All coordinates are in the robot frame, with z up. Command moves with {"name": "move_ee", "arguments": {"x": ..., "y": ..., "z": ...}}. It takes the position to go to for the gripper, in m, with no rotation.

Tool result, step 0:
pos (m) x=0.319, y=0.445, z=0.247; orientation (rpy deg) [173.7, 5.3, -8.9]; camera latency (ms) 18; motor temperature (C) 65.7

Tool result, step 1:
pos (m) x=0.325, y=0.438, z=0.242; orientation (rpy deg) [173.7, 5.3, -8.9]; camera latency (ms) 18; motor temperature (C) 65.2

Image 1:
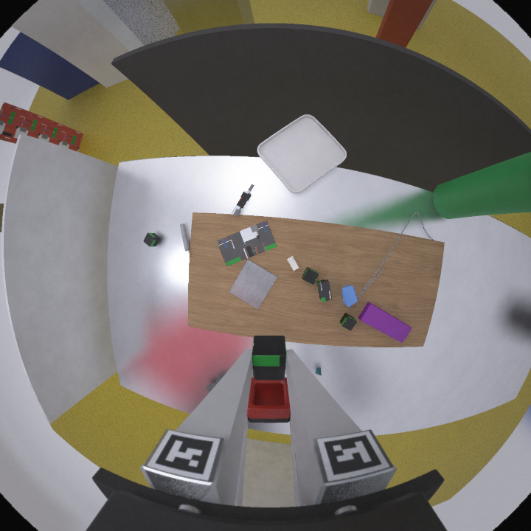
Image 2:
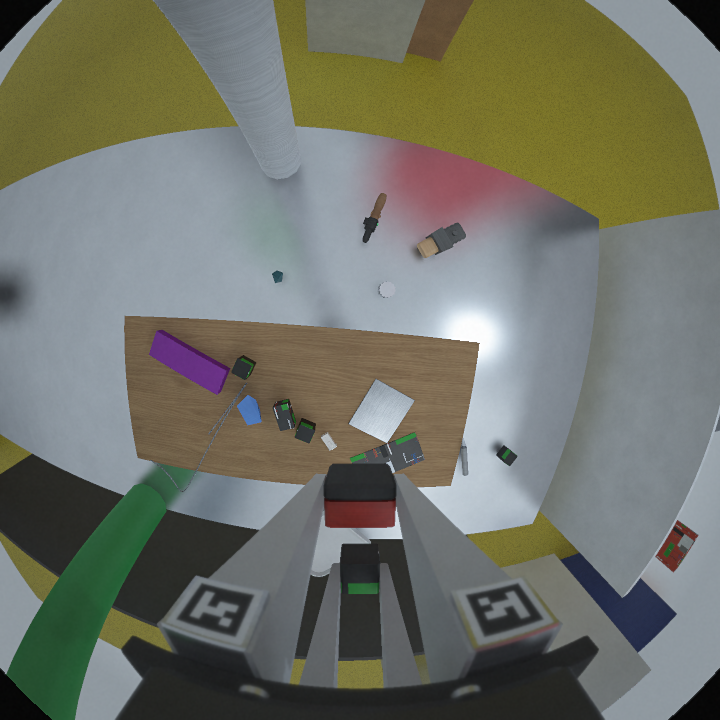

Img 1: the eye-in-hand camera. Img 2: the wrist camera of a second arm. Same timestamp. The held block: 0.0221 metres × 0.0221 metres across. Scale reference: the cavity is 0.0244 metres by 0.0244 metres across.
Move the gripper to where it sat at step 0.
{"name": "move_ee", "arguments": {"x": 0.319, "y": 0.445, "z": 0.247}}
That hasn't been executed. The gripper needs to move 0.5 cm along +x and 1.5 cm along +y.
{"name": "move_ee", "arguments": {"x": 0.330, "y": 0.453, "z": 0.242}}
